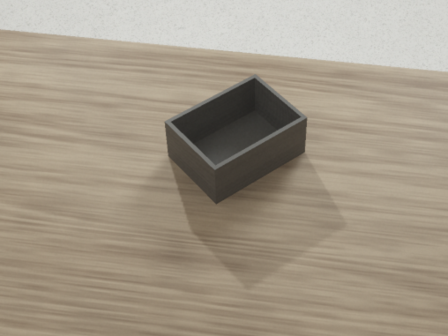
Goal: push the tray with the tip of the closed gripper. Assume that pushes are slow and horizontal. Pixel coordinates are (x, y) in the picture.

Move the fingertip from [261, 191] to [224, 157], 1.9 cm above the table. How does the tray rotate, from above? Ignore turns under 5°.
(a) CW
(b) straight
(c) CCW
a
